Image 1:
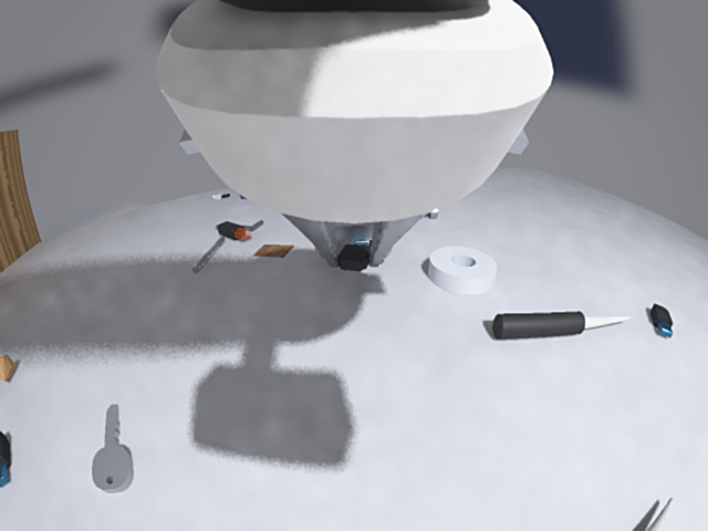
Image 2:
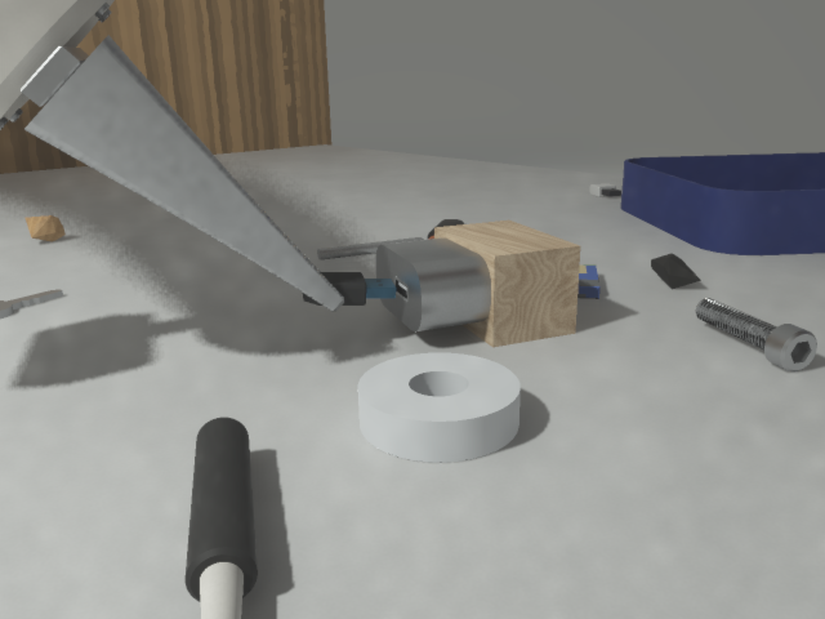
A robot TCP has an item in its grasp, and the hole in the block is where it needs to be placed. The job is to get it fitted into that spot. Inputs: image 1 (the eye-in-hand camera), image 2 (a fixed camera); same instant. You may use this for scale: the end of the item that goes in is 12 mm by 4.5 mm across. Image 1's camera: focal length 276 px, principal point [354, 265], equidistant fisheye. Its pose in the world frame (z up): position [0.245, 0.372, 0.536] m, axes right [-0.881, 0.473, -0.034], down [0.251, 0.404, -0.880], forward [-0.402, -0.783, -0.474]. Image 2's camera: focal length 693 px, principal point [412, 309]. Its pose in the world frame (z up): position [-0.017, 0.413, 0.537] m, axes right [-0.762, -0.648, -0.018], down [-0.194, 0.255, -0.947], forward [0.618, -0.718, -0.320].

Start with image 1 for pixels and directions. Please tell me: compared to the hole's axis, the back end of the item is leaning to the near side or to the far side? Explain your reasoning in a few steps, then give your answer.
Tip at [360, 244]
30 mm back along its center line: [352, 261]
If it were straight, that would be at [361, 265]
The difference has a component of 3.6 px to the near side
At about 1.48 px/mm, that's 3.6 / 1.48 = 2.4 mm
Its back end leans asin(2.4 / 30) = 5° that way, so its tip points to the far side
So: Near side
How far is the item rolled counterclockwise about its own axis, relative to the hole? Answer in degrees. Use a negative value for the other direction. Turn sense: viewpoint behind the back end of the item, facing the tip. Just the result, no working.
-2
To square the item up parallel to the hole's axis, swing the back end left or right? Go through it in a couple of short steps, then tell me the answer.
Tip at [360, 244]
30 mm back along its center line: [352, 261]
If it were straight, that would be at [361, 265]
The difference has a component of 8.9 px left
At about 1.68 px/mm, that's 8.9 / 1.68 = 5.3 mm
Its back end leans asin(5.3 / 30) = 10° that way, so its tip points right
So: Right
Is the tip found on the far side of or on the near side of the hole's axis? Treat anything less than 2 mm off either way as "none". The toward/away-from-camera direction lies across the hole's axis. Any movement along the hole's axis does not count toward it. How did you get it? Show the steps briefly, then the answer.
Image 1: tip at [360, 244], hole at [362, 243]
Image 2: tip at [393, 288], hole at [401, 289]
Let g be the gap along the axis, d the offset away from image 1's camera, and s the offset to the right in image 1
s ≈ -1.5 mm
In image 1 it looks 0.9 mm out along the axis: 0.4 g + 0.91 d + 0.01 s = 0.9
In image 2 it looks 3.1 mm out along the axis: 0.94 g + 0.09 d - 0.32 s = 3.1
Solving: g = 2.8 mm, d = -0.2 mm
So: none
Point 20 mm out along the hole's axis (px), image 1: [363, 256]
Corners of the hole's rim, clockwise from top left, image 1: [353, 240], [371, 239], [371, 246], [354, 246]
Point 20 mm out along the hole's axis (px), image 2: [353, 295]
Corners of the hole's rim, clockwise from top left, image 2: [395, 279], [406, 287], [407, 299], [396, 290]
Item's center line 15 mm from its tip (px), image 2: [356, 288]
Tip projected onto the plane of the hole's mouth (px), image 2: [400, 287]
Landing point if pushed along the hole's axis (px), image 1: [360, 243]
